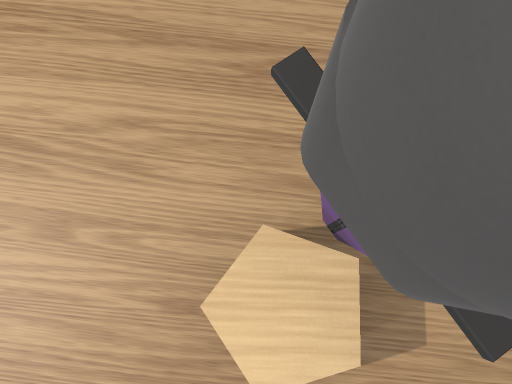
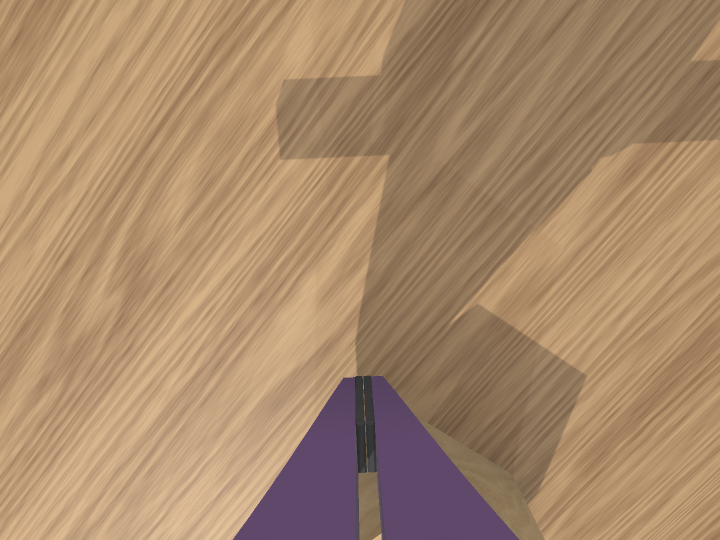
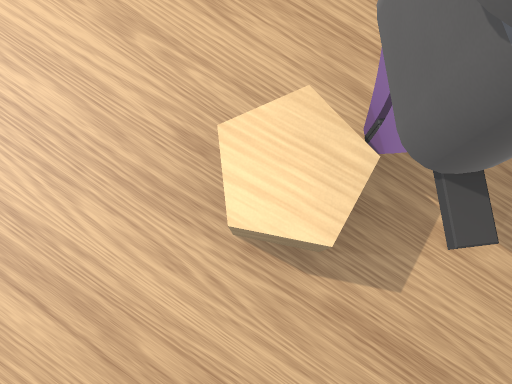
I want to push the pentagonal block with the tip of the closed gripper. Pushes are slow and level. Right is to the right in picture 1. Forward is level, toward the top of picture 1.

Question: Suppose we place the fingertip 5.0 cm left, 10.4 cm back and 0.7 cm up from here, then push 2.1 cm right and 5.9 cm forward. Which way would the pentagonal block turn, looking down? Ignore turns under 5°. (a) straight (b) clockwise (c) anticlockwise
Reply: a
